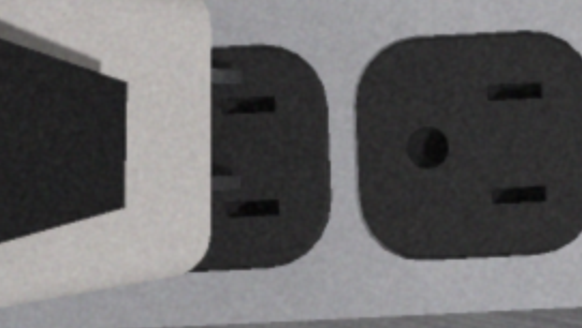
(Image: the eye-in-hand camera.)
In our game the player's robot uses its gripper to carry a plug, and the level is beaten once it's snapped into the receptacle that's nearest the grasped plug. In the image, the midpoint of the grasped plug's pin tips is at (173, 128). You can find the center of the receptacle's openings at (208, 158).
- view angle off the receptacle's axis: 31°
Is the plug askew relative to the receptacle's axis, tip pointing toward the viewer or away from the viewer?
away
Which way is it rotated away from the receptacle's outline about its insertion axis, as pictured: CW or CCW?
CW
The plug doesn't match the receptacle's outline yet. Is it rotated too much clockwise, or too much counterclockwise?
It's rotated too much clockwise.
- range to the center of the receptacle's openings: 20.0 cm
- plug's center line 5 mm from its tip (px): (149, 128)
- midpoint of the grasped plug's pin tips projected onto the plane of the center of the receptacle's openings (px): (187, 129)
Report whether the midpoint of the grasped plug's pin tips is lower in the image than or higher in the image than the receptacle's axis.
higher
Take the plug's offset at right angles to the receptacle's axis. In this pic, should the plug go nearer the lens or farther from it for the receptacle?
Nearer
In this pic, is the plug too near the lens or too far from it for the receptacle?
Too far
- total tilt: 3°
